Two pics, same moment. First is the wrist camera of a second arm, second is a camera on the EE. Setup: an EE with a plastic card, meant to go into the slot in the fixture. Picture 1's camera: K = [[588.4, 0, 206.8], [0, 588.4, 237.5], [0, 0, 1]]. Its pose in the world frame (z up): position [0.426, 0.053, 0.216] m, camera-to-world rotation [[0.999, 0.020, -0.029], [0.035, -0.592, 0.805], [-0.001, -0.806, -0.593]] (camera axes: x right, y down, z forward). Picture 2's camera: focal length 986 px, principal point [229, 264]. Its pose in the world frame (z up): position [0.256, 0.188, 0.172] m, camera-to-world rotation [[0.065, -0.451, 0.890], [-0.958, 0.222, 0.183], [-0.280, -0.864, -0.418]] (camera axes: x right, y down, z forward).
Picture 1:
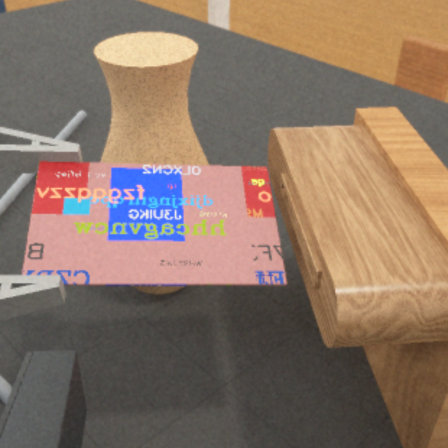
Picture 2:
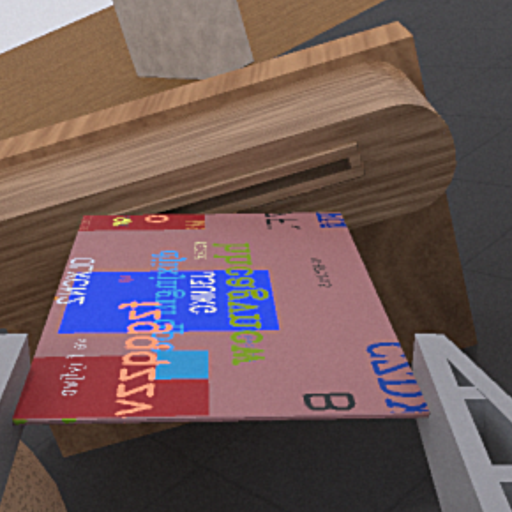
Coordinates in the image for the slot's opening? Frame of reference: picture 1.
[296, 225]

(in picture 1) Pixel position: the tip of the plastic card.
[276, 221]

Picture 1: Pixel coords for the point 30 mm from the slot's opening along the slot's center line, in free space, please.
[212, 229]

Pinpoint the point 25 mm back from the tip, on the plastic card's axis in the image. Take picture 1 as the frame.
[207, 220]

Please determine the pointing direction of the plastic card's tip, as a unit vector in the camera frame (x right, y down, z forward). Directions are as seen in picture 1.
[0.99, 0.01, 0.12]

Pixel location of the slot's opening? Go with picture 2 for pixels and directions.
[225, 199]

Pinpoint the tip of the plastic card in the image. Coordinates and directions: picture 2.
[212, 215]

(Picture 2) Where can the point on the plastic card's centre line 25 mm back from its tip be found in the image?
[214, 256]

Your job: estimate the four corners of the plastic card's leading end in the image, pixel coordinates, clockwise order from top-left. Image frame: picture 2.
[90, 215], [333, 212], [333, 216], [90, 219]

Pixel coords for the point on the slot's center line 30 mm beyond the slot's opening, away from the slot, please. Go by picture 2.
[232, 256]

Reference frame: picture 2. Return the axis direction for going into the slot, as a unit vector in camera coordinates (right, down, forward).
[-0.05, -0.42, 0.91]

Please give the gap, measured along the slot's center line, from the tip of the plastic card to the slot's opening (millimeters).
7 mm

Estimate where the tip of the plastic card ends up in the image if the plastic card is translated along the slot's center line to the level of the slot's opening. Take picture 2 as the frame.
[211, 204]

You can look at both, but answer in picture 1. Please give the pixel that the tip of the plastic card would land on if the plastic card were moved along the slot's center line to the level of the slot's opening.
[294, 220]

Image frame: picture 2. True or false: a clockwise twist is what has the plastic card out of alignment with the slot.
True

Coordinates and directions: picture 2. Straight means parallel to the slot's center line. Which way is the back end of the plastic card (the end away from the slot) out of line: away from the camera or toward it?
Toward it

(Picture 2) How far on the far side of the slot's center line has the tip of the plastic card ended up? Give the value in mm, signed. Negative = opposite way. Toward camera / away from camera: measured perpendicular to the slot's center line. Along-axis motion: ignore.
1

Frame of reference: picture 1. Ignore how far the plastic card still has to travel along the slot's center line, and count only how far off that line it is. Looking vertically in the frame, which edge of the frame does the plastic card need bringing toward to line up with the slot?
The bottom edge

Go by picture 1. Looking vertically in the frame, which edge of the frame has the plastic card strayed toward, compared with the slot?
The top edge

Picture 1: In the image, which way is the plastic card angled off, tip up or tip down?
Tip down

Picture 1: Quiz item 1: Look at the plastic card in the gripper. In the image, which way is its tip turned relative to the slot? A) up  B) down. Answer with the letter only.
B
